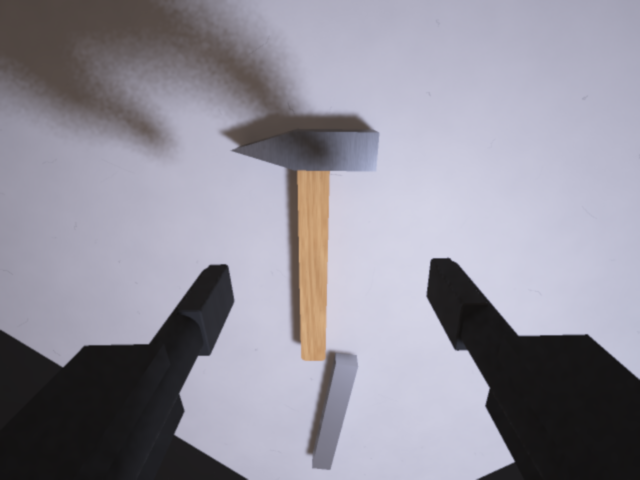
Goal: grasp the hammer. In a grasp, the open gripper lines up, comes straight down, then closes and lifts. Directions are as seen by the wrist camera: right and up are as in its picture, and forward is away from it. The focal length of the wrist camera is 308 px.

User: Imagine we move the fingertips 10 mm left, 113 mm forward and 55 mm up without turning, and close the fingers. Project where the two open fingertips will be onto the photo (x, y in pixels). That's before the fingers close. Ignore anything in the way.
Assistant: [258, 198] and [367, 194]

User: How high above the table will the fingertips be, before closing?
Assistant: 6 mm

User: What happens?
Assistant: It's held firmly, and lifts cleanly.
